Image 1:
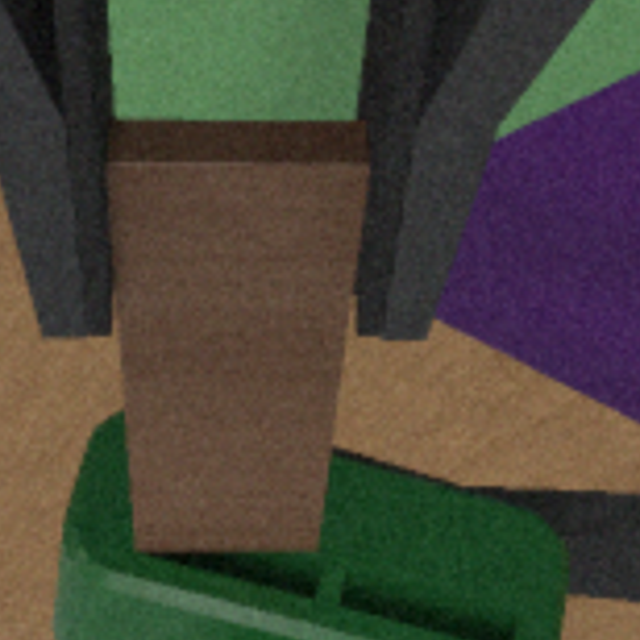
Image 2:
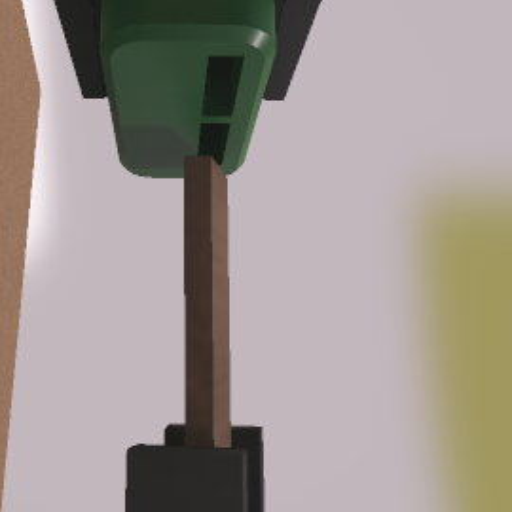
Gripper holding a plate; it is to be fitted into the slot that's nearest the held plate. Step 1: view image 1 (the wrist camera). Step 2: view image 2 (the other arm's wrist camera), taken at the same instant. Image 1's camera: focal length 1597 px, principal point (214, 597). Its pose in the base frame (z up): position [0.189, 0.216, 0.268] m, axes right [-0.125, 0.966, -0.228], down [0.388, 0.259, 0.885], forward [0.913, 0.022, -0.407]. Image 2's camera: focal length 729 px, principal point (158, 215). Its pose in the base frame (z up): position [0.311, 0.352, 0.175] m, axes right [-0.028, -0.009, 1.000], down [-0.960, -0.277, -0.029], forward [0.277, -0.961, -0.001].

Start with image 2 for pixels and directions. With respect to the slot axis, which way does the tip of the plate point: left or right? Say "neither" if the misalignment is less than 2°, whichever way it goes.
neither
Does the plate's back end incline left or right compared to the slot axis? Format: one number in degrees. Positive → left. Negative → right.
-0.2
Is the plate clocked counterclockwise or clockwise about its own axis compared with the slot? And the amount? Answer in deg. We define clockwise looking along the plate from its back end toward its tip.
counterclockwise, 12.5°
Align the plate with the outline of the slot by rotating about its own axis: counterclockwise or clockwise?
clockwise
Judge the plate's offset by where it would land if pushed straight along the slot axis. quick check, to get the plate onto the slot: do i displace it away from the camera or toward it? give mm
toward the camera, 2 mm
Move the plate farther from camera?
No
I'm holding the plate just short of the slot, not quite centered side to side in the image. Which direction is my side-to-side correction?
Rightward.
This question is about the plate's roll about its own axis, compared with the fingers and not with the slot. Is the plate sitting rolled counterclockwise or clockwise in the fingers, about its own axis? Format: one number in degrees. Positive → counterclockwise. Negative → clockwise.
0.0
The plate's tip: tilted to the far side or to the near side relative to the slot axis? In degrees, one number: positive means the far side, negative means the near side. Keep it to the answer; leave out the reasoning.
-7.4
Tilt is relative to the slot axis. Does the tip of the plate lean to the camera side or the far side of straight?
It leans to the camera side, by 7.4°.
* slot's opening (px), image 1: (232, 558)
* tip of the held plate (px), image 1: (226, 533)
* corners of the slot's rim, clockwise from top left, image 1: (150, 516), (323, 562), (315, 600), (140, 553)
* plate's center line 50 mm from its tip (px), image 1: (234, 267)
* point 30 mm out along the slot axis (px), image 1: (274, 428)
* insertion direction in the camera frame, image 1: [-0.13, 0.42, 0.90]
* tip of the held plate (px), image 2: (207, 168)
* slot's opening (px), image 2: (212, 145)
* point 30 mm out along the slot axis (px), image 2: (213, 300)
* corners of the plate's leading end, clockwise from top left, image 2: (183, 156), (211, 154), (227, 178), (204, 179)
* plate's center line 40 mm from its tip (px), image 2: (209, 379)
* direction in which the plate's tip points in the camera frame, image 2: [0.00, -0.99, 0.15]
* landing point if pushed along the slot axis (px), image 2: (207, 148)
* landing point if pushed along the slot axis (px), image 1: (221, 548)
